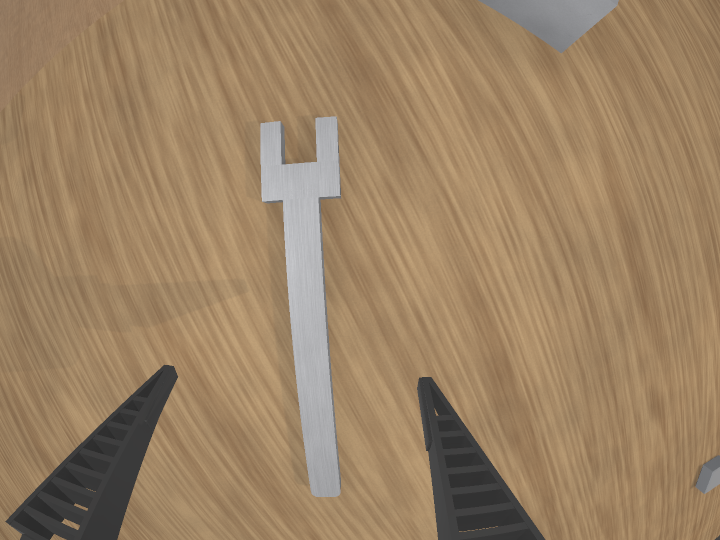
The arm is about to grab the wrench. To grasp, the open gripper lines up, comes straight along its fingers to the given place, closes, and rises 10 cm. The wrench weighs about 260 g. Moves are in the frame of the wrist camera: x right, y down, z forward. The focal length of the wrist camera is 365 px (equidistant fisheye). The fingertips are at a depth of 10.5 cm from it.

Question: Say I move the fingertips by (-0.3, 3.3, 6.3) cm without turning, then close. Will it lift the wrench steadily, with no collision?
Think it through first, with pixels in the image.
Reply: Open fingertips: (234, 401) and (389, 408)
Their height above the table: 0.8 cm
Way in: clear.
The fingers overlap it by 0.3 cm from their tips.
Width at the pads: 1.5 cm
Once gripped, the pads press on it head-on.
Weight: about 260 g
Center of mass: (308, 309)
The pads can hold that.
Answer: Yes.

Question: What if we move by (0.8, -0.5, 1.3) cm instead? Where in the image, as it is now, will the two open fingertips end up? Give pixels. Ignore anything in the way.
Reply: (211, 350) and (435, 357)

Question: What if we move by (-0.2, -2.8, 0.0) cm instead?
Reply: (166, 286) and (413, 291)

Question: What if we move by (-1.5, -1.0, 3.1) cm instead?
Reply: (177, 325) and (366, 333)

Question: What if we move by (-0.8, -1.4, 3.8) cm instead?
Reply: (199, 315) and (383, 320)
